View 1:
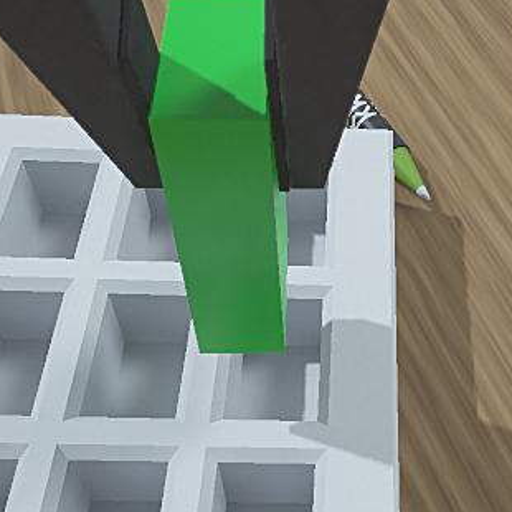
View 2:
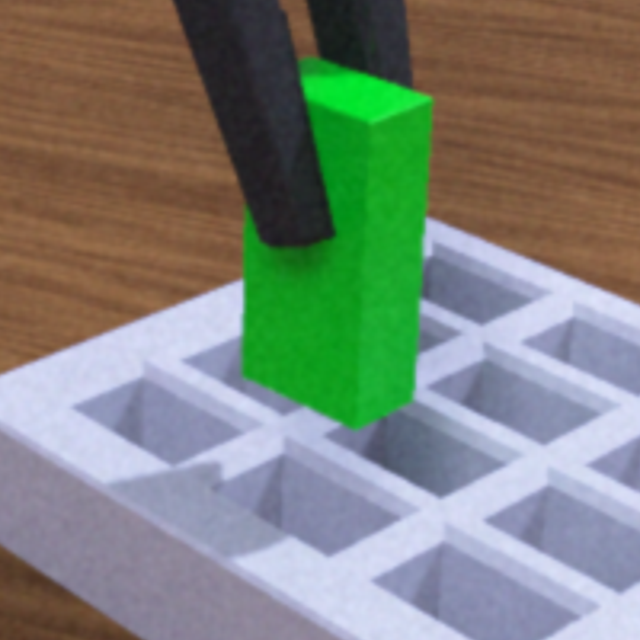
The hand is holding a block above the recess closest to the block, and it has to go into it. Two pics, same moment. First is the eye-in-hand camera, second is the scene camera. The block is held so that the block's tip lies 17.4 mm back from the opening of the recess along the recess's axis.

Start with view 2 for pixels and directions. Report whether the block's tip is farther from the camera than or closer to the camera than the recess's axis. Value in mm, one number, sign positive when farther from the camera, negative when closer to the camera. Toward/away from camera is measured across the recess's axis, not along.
2.9
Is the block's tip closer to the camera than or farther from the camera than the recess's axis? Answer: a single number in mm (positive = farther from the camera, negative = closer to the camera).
2.9
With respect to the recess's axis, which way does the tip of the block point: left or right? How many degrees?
0 deg
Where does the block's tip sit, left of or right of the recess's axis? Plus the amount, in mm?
2.8 mm right
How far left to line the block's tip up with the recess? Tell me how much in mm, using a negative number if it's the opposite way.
2.8
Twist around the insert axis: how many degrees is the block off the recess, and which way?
2°, counterclockwise
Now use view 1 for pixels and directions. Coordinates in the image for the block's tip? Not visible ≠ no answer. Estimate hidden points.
(246, 294)
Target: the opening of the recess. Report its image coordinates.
(274, 350)
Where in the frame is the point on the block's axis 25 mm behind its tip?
(233, 193)
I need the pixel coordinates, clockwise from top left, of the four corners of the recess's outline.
(236, 290), (322, 293), (317, 416), (221, 414)
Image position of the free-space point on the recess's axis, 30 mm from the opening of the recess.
(265, 248)
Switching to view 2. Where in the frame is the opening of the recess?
(305, 493)
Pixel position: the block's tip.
(326, 390)
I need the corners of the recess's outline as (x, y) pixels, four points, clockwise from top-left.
(207, 478), (283, 442), (404, 508), (328, 547)
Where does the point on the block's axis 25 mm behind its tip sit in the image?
(332, 245)
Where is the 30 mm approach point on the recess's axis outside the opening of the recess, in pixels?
(311, 326)
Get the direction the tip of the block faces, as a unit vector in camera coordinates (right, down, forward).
[-0.01, 0.88, 0.47]
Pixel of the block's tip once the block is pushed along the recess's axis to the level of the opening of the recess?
(323, 484)
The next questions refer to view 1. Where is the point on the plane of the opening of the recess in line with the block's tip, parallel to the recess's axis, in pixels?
(253, 349)
